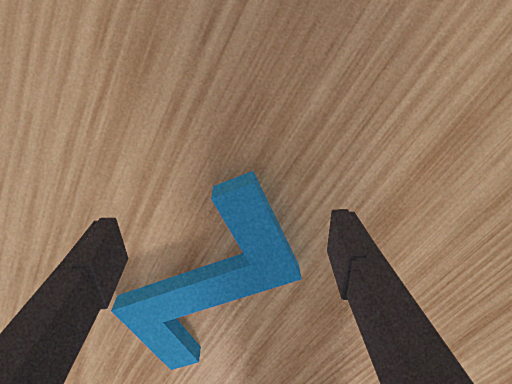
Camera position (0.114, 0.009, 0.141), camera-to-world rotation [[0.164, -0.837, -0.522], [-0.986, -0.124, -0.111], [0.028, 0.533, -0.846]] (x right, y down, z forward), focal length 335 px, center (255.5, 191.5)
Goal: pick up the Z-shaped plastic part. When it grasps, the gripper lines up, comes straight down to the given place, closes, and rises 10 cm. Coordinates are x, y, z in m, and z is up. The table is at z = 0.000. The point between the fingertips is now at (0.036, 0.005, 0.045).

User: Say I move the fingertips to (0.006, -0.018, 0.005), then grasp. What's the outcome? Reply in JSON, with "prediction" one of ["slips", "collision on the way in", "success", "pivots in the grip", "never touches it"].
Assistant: {"prediction": "success"}

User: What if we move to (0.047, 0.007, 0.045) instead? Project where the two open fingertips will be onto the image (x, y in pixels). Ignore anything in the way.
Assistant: (114, 211) and (331, 203)

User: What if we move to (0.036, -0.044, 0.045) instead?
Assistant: (255, 252) and (451, 245)

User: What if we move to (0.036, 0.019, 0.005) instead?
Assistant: (118, 178) and (281, 173)
